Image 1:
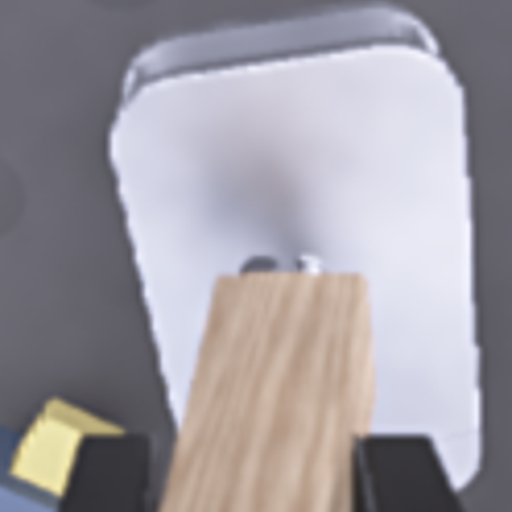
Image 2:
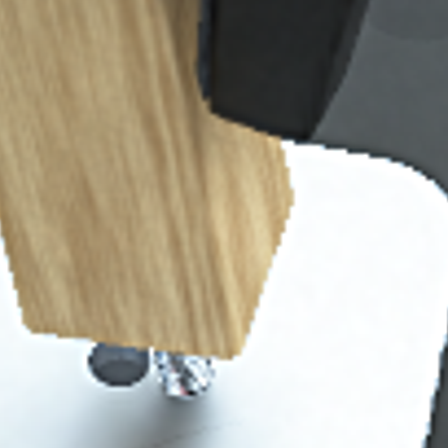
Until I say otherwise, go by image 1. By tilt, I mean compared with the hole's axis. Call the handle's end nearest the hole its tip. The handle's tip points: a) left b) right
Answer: b
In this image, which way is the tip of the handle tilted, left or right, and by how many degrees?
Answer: Right, 10 degrees
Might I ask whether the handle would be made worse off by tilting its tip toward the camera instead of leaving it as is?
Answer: No
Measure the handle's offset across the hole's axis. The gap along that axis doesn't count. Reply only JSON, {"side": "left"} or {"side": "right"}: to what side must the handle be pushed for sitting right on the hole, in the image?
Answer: {"side": "left"}
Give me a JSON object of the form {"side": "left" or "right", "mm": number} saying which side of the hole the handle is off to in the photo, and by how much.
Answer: {"side": "right", "mm": 8}
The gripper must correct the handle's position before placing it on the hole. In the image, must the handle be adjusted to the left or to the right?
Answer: To the left
